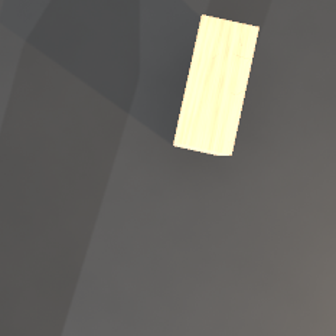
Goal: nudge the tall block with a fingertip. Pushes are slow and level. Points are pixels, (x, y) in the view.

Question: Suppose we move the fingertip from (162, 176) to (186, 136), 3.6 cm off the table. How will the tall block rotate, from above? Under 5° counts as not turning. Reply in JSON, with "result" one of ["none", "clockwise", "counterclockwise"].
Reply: {"result": "none"}
